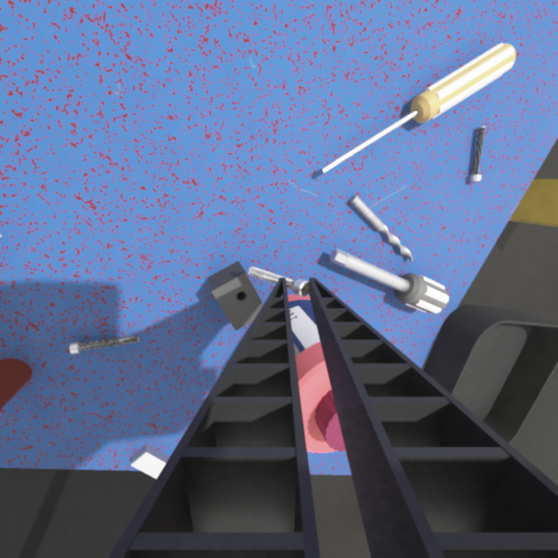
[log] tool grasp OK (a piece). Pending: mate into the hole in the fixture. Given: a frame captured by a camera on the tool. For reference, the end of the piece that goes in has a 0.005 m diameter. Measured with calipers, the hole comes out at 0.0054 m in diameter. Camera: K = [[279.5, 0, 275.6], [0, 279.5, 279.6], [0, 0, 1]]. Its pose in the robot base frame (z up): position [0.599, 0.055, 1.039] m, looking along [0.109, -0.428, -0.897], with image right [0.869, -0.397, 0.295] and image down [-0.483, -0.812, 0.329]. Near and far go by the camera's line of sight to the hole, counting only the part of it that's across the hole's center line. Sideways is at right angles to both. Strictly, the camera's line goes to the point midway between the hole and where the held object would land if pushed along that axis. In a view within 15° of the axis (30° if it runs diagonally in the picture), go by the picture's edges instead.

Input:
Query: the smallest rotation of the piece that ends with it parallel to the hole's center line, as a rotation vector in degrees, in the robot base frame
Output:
[-12, -26, 0]
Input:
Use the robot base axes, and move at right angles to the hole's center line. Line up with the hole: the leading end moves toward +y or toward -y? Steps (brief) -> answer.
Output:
Move to the right ≈ -12.1 mm, along [1.00, 0.02, 0.00]
Move further from the camera ≈ 15.9 mm, along [0.02, -1.00, 0.00]
y: -12.1 × 0.02 + 15.9 × -1.0 = -16.1 mm
Answer: -y
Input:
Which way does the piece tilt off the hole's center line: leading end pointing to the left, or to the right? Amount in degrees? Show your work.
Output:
Leading end at [251, 271]
30 mm back along its center line: [293, 285]
If it were straight, that would be at [266, 291]
The difference has a component of 27.5 px to the right
At about 2.16 px/mm, that's 27.5 / 2.16 = 12.7 mm
Its back end leans asin(12.7 / 30) = 25° that way, so its leading end points to the left
Answer: Left, 25°
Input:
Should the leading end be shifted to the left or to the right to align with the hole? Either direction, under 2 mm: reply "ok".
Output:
Left
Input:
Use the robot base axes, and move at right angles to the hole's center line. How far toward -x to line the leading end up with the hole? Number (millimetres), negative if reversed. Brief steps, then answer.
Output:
Move to the right ≈ -12.1 mm, along [1.00, 0.02, 0.00]
Move further from the camera ≈ 15.9 mm, along [0.02, -1.00, 0.00]
x: -12.1 × 1.0 + 15.9 × 0.02 = -11.8 mm
Answer: 11.8
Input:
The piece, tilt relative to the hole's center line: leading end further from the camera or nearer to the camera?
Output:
Nearer
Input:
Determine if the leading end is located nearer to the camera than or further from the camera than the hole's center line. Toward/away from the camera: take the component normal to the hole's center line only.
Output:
Nearer
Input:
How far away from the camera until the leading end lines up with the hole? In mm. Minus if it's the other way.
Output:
15.9
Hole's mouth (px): [241, 296]
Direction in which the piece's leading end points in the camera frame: [-0.71, -0.24, 0.66]
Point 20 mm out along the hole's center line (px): [248, 311]
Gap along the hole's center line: 11.8 mm
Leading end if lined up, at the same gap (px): [245, 304]
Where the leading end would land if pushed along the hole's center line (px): [247, 265]
